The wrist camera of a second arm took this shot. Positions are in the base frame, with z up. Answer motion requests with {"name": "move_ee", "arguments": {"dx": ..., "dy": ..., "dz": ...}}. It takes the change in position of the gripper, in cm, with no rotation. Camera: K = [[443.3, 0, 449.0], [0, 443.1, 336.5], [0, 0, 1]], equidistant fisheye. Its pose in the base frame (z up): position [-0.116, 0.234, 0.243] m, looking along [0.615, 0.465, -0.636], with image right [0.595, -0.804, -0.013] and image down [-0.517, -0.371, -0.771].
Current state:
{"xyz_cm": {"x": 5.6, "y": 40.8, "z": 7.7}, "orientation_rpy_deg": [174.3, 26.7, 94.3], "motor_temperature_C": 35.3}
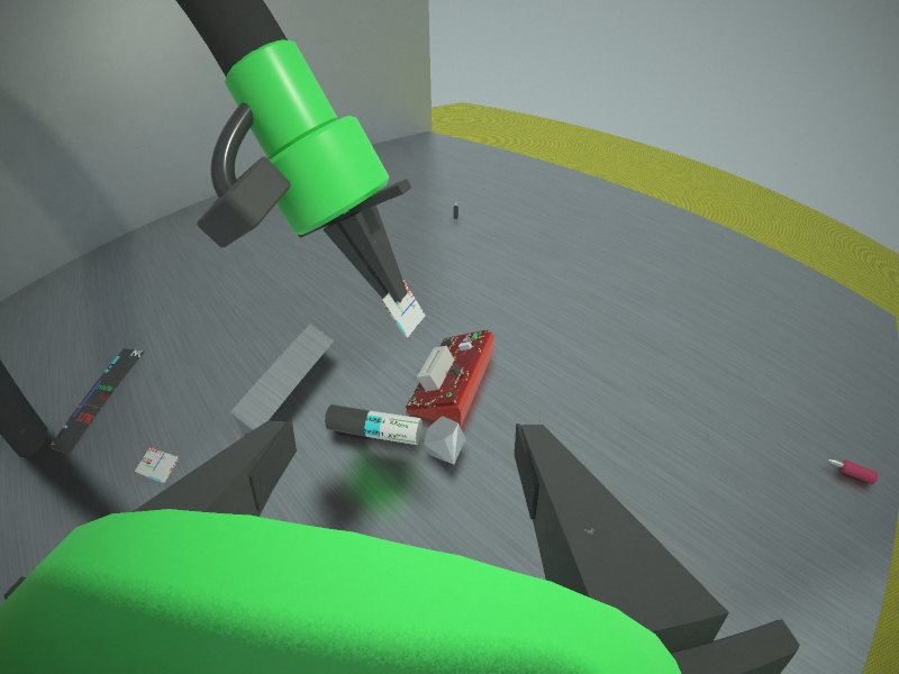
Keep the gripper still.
{"name": "move_ee", "arguments": {"dx": 0.0, "dy": 0.0, "dz": 0.0}}
